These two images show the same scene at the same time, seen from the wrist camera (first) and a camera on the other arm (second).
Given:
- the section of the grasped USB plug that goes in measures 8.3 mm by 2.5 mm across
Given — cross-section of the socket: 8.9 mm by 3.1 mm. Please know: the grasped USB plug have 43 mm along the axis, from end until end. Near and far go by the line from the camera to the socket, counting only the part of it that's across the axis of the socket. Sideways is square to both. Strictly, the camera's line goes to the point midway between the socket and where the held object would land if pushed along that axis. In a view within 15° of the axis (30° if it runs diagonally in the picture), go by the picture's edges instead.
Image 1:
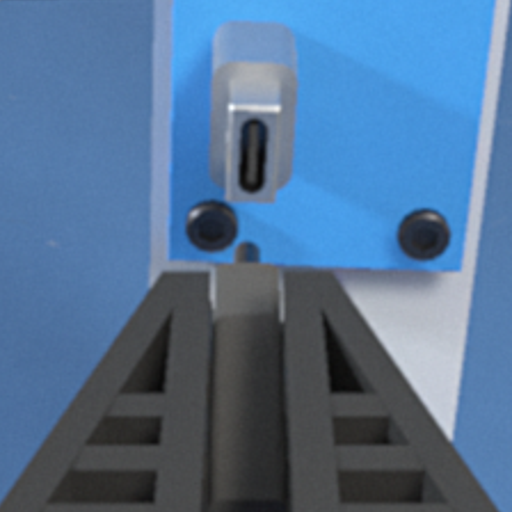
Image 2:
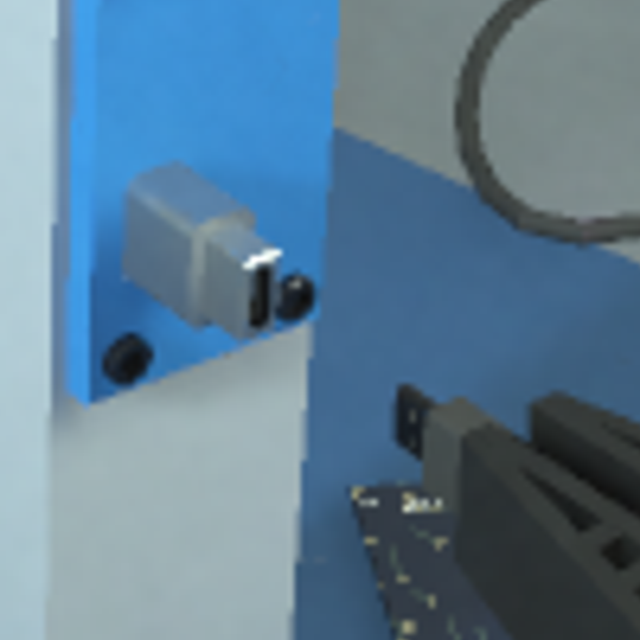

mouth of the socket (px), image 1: [252, 156]
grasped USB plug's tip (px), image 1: [247, 279]
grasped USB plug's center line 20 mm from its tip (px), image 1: [247, 390]
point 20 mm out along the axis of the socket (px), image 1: [253, 238]
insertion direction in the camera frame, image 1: [0.00, -0.52, 0.85]
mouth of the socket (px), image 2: [261, 298]
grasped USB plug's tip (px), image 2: [401, 412]
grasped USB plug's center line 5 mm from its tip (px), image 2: [429, 433]
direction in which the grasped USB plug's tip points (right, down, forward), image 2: [-0.65, -0.37, 0.66]
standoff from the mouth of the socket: 0.0272 m
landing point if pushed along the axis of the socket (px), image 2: [257, 305]
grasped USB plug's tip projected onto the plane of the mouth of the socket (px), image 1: [247, 163]
